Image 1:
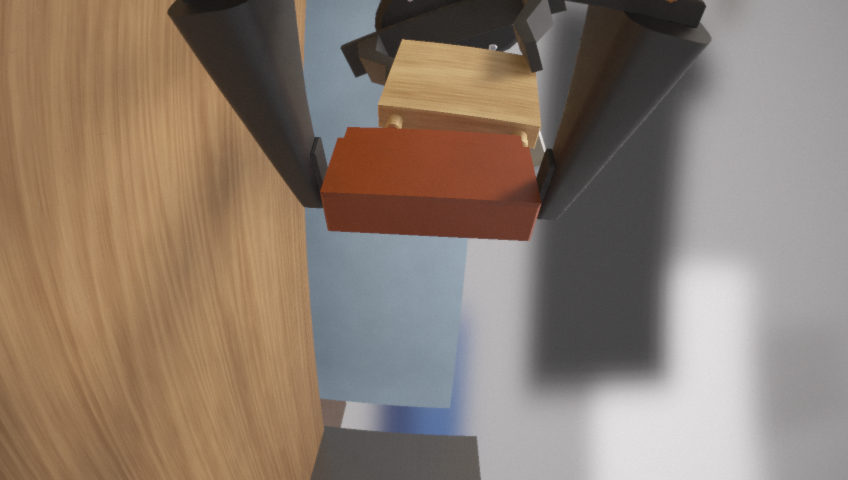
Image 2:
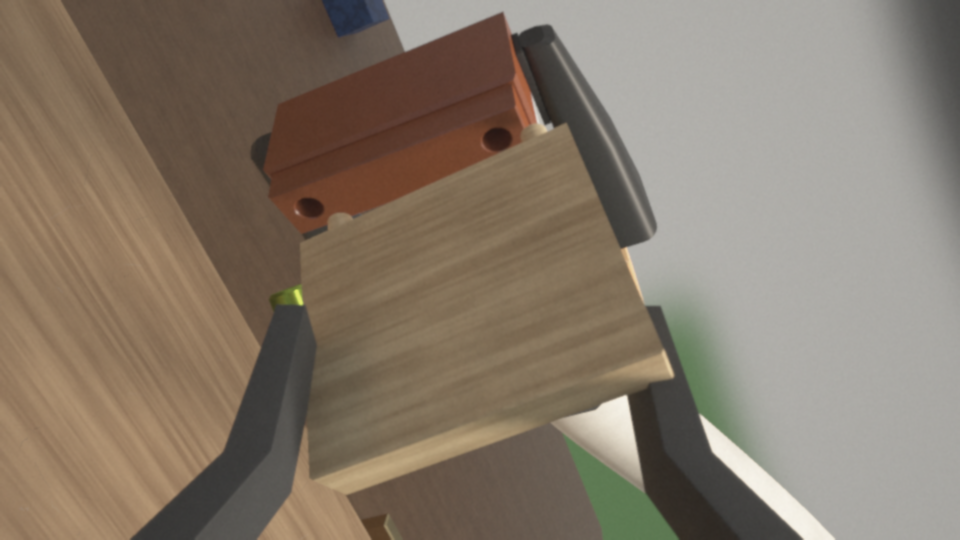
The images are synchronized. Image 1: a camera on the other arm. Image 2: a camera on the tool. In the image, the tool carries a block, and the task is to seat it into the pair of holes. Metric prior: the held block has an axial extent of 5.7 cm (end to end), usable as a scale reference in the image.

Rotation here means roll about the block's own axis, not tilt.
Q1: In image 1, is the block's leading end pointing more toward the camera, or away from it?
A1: toward
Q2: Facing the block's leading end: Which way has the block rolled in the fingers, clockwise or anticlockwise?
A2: clockwise
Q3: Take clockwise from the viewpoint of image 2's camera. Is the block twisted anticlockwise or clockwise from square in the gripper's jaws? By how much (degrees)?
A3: 23° anticlockwise
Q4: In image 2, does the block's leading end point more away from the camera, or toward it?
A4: away
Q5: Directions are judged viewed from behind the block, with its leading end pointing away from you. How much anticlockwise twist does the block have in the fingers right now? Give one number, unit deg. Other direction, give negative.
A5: 23
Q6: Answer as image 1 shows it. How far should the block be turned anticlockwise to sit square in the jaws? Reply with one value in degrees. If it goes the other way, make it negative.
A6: 23
